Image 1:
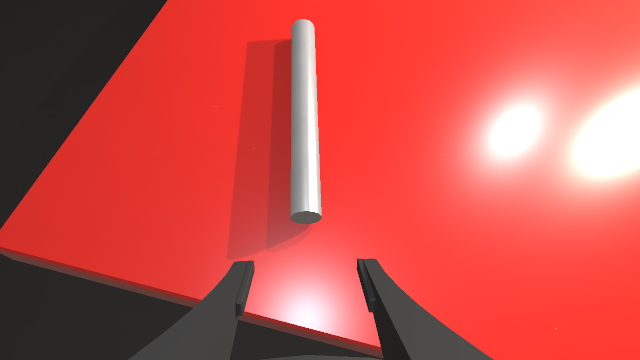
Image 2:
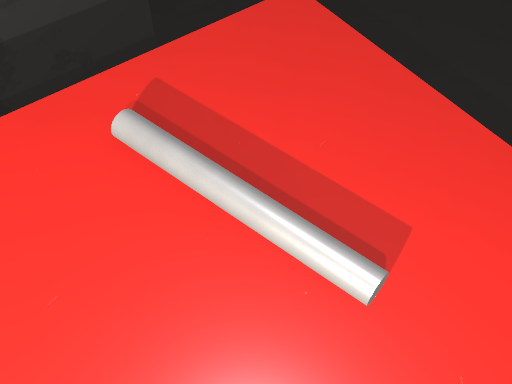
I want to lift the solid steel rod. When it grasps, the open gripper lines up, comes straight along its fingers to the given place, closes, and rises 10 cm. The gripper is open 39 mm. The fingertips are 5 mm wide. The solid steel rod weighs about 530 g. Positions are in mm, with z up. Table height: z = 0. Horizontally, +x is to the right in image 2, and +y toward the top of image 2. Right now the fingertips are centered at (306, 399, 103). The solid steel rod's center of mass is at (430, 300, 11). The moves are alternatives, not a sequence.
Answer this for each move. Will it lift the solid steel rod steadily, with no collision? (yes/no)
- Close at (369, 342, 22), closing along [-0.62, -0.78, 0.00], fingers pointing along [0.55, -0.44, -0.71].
no
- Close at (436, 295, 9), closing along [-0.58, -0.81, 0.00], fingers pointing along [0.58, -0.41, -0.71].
yes
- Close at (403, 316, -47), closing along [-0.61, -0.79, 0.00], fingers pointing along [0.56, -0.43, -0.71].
no
